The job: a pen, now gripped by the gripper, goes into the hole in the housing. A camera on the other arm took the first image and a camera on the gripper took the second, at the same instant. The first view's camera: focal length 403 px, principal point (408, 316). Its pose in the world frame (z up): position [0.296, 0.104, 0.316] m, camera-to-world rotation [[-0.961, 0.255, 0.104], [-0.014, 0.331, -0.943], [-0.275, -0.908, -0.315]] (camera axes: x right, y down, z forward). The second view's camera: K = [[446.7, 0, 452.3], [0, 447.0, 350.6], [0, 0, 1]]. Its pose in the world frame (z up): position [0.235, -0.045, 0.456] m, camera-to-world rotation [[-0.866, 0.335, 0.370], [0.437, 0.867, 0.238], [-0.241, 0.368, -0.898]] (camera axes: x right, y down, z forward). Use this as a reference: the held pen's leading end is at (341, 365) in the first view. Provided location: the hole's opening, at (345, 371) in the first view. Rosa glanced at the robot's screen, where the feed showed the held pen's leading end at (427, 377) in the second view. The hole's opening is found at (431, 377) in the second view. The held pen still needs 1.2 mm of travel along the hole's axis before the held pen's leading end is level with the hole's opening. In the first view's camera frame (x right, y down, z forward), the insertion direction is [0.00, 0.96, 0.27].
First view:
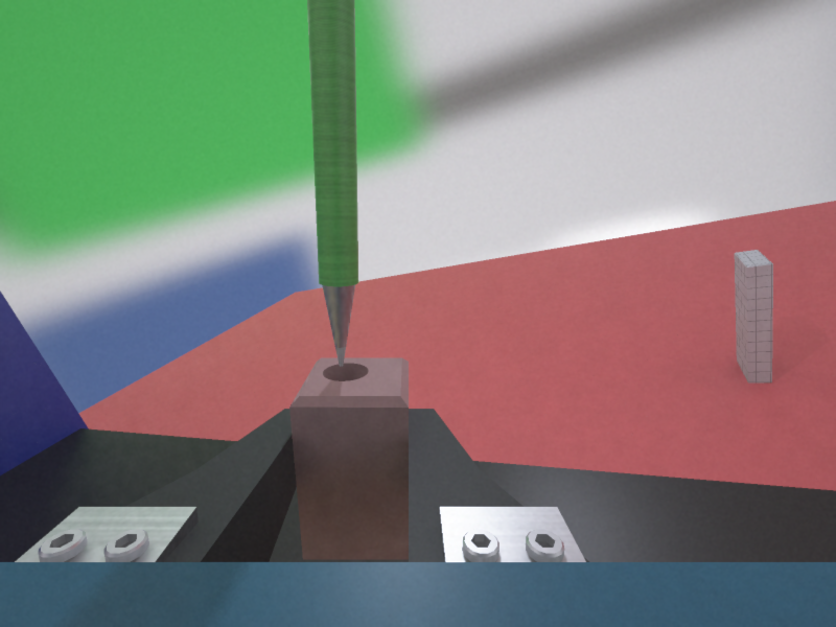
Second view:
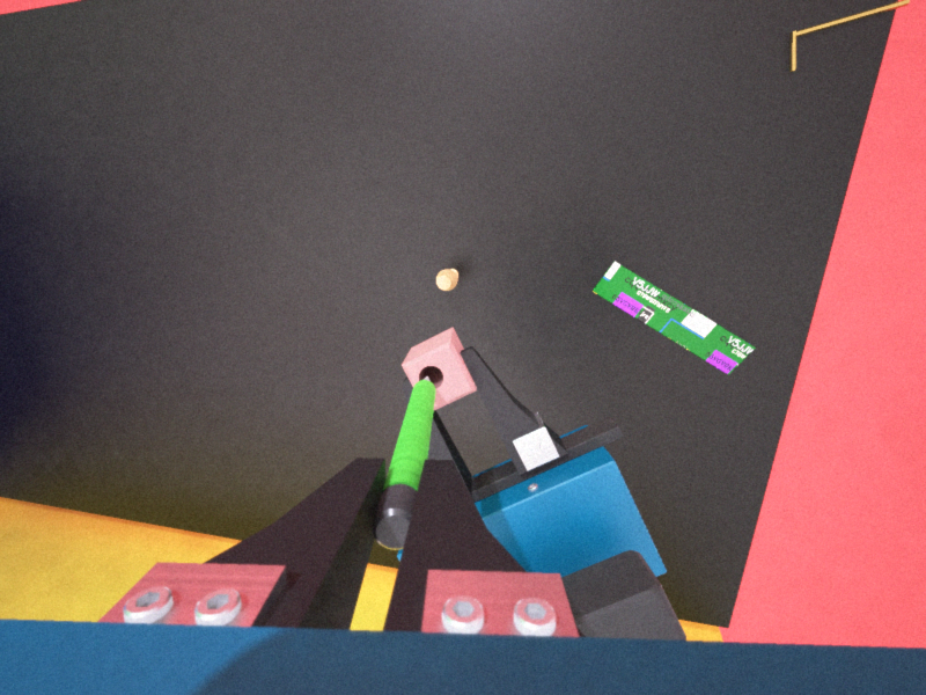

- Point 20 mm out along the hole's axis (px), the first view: (342, 295)
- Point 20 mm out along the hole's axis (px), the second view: (427, 390)
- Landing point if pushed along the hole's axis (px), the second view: (427, 376)
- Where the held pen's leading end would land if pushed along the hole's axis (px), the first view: (341, 369)
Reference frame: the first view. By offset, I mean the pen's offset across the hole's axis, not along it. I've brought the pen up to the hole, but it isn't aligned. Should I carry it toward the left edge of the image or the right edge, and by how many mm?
The right edge, 1.1 mm
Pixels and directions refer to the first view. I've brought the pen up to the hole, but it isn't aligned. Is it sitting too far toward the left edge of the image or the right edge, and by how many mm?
The left edge, 1.1 mm
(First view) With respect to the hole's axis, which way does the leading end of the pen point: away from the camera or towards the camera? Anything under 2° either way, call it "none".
none
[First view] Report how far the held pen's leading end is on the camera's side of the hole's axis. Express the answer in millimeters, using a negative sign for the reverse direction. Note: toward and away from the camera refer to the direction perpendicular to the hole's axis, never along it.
-1.4
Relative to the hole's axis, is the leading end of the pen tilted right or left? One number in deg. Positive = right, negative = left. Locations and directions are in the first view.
-1
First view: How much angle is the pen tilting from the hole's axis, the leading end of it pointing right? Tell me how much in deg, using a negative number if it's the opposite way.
-1
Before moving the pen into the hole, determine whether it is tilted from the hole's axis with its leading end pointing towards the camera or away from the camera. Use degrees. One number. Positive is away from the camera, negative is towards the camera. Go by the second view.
0
